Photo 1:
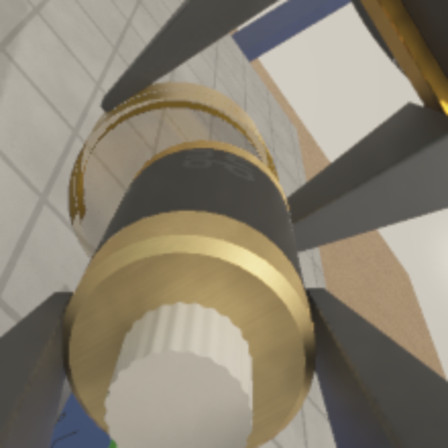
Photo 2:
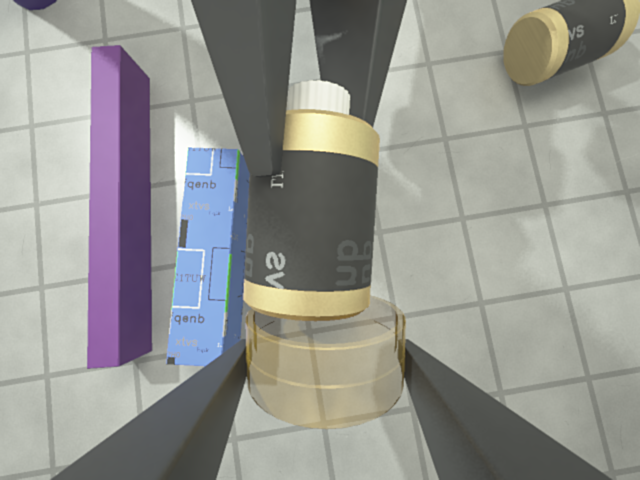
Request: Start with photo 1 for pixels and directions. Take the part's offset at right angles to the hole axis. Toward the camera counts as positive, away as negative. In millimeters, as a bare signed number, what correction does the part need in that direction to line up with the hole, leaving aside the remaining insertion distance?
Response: 2.7

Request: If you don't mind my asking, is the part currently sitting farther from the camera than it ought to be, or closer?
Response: farther

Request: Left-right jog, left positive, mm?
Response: 7.8 mm

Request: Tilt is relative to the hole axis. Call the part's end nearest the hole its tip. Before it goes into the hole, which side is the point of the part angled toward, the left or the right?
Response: It's angled toward the right.

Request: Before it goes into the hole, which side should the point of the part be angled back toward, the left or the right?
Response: It should be angled back toward the left.

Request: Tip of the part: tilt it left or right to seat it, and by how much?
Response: Left by 5.7°
